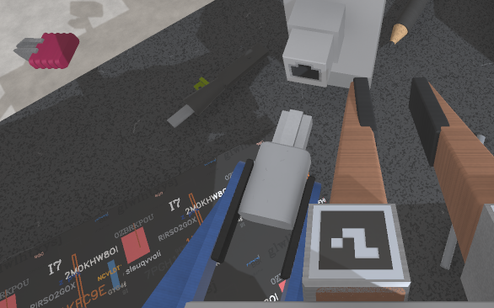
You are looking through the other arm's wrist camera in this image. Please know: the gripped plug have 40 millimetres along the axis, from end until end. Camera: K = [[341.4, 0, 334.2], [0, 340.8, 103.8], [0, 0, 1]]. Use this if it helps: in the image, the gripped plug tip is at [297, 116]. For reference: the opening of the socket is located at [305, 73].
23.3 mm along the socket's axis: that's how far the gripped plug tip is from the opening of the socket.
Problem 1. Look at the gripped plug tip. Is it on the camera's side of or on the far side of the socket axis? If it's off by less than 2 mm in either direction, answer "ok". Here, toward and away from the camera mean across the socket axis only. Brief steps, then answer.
Leading end at [297, 116], socket at [305, 73]
Gap along the axis ≈ 23.3 mm
Pushed straight in, it lands at [311, 69]
Its miss has a component of 5.5 px towards the camera
Scale that way ≈ 1.31 px/mm
Offset = 5.5 / 1.31 = 4.2 mm
Final answer: Camera's side

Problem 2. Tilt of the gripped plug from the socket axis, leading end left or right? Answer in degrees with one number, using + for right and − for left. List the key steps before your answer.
Leading end at [297, 116]
30 mm back along its center line: [275, 191]
If it were straight, that would be at [275, 192]
The difference has a component of 0.9 px left
At about 2.91 px/mm, that's 0.9 / 2.91 = 0.3 mm
Its tail end leans asin(0.3 / 30) = 1° that way, so its leading end points right
Final answer: 1

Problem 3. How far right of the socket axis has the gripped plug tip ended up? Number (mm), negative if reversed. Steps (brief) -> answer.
Leading end at [297, 116], socket at [305, 73]
Gap along the axis ≈ 23.3 mm
Pushed straight in, it lands at [311, 69]
Its miss has a component of 5.2 px right
Scale that way ≈ 2.35 px/mm
Offset = 5.2 / 2.35 = 2.2 mm
Final answer: 2.2

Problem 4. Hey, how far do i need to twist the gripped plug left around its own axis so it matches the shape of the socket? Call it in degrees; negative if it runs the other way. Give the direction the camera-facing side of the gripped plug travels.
1

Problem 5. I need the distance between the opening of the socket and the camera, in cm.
14.9 cm

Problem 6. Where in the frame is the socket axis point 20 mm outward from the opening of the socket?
[293, 112]

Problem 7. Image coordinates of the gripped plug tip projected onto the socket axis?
[291, 119]
